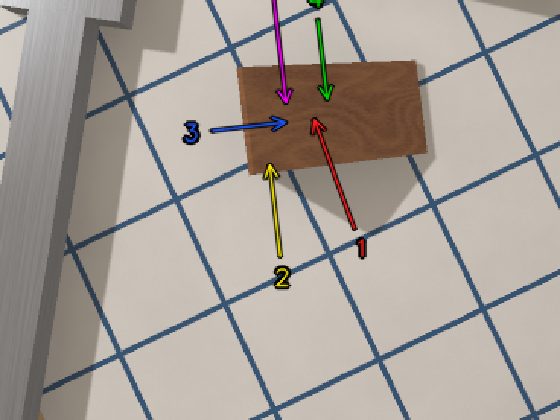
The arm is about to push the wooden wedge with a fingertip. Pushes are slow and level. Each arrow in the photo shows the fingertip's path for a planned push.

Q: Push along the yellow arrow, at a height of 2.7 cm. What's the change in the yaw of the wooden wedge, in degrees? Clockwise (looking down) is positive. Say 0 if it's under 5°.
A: 13
